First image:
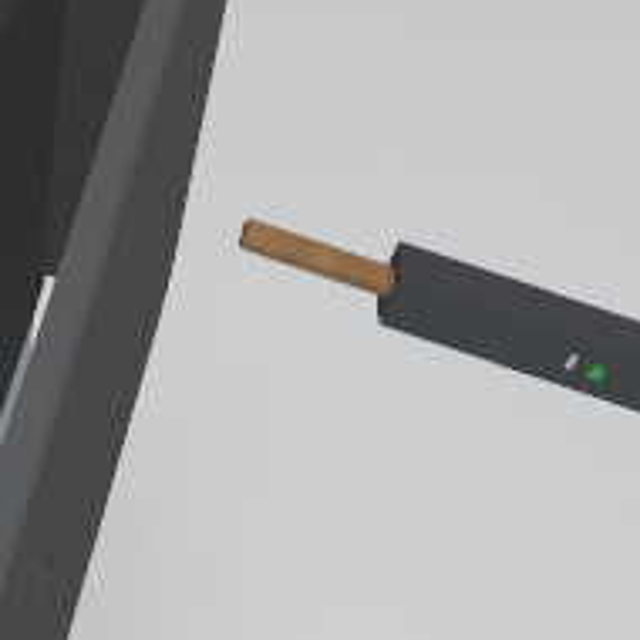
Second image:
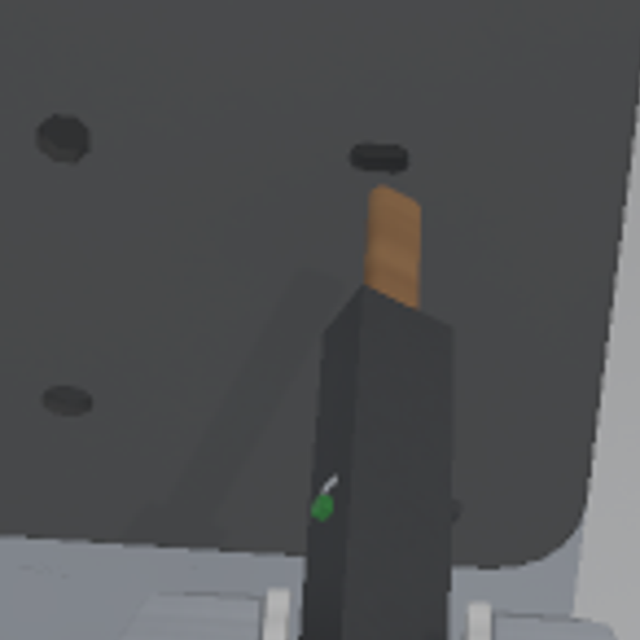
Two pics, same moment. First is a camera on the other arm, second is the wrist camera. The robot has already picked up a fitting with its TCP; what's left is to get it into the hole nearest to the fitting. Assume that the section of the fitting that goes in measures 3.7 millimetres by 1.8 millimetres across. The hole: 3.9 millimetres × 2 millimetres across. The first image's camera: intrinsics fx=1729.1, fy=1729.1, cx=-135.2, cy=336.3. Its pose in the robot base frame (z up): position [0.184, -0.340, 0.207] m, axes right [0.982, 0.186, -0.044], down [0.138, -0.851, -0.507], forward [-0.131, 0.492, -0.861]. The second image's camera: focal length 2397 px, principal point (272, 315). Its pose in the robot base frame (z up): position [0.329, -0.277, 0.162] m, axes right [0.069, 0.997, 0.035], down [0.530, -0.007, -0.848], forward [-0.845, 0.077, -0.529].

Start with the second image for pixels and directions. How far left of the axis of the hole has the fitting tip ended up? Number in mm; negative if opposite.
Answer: -1

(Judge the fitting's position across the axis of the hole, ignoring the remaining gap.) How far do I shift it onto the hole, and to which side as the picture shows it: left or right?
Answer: 1 mm to the left

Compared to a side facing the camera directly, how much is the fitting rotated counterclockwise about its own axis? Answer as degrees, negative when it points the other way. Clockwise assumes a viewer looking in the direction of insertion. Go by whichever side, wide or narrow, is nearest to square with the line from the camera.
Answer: -29.8

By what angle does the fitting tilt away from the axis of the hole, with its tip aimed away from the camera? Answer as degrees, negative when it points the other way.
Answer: -8.9

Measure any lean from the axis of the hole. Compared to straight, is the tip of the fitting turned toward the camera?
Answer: Yes

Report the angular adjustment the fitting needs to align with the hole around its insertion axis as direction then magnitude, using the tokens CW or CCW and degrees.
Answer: CCW 28.7
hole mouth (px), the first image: (167, 227)
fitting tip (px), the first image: (243, 233)
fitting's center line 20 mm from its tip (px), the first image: (476, 311)
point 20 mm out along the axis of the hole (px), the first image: (410, 286)
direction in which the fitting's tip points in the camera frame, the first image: [-0.94, -0.33, 0.06]
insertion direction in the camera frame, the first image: [-0.95, -0.25, 0.20]
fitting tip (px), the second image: (395, 202)
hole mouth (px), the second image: (379, 158)
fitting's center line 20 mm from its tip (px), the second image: (384, 414)
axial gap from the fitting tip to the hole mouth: 6 mm
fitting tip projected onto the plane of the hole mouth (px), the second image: (396, 158)
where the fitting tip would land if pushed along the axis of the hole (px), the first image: (171, 215)

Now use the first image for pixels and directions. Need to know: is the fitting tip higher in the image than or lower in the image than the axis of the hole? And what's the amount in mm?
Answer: 1 mm higher

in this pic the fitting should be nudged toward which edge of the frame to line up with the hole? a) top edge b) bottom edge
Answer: b
